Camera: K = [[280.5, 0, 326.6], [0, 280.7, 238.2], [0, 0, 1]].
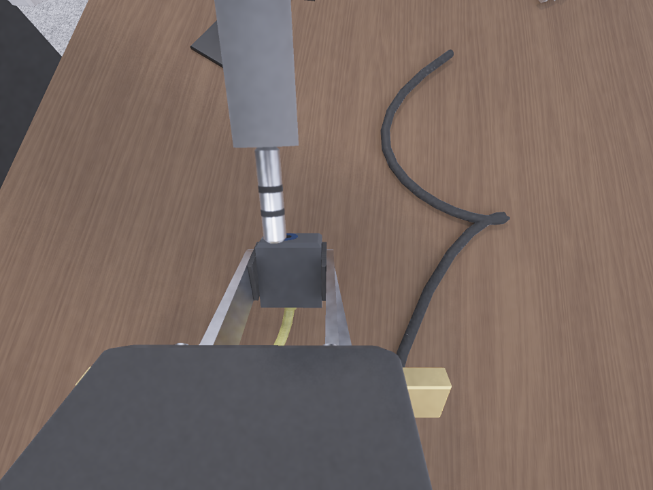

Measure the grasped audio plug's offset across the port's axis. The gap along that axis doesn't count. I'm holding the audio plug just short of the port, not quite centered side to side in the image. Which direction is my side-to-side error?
Leftward.

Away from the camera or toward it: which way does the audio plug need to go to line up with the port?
away
